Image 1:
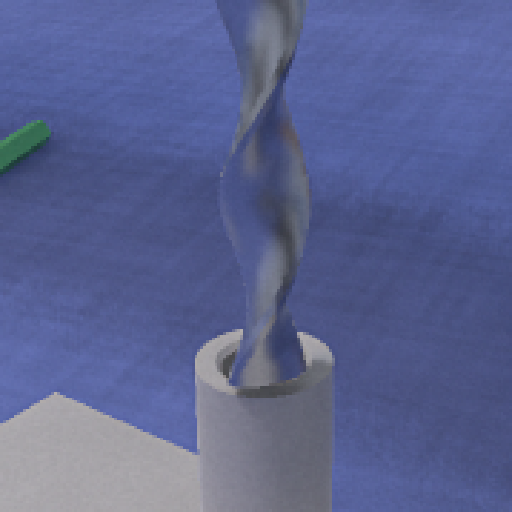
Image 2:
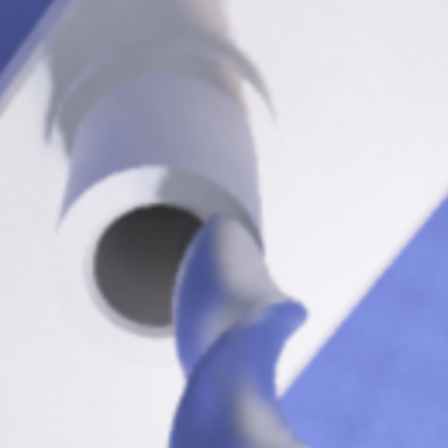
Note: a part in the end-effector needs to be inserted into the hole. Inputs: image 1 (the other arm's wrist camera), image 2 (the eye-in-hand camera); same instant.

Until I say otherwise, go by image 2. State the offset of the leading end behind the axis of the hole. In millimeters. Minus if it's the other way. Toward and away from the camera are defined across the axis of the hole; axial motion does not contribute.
-0.6

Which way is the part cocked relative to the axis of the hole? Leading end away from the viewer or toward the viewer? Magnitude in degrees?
0°
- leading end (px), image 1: (267,374)
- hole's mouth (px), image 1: (263,360)
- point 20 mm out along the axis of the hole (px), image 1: (260,196)
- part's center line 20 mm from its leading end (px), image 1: (264,204)
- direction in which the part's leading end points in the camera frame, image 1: [0.01, 0.91, 0.41]
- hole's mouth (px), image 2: (158,269)
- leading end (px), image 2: (238,270)
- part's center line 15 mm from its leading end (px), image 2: (242,353)
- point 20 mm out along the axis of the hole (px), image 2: (151,382)
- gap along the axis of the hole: 1.6 mm
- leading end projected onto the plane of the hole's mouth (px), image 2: (238,262)
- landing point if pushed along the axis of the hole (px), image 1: (267,387)

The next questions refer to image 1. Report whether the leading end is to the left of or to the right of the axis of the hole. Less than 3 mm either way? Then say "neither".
neither

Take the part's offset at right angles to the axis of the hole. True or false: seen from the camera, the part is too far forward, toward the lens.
True

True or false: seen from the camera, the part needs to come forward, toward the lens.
False

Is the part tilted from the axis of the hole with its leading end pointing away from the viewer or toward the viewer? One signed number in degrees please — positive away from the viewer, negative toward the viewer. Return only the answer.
0
